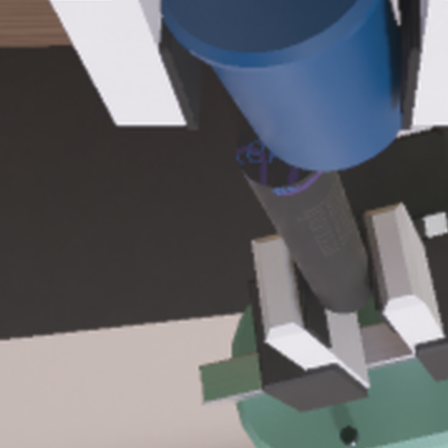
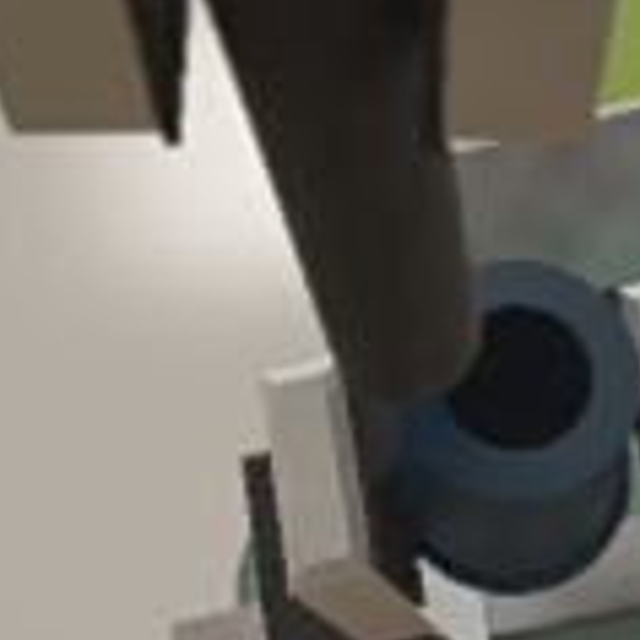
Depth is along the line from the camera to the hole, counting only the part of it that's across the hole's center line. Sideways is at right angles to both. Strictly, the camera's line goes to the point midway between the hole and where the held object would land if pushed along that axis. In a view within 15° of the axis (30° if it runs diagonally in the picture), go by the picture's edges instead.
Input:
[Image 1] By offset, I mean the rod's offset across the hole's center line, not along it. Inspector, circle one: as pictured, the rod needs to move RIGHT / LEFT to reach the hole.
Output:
Right

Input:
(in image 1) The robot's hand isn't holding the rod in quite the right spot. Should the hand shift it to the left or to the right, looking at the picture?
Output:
It should shift it to the right.

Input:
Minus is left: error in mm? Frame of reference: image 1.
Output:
-9.6 mm

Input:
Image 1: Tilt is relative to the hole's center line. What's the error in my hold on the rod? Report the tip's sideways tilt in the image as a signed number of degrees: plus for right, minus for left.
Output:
3.5°

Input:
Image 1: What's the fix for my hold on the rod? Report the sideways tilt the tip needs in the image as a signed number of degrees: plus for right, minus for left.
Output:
-3.5°
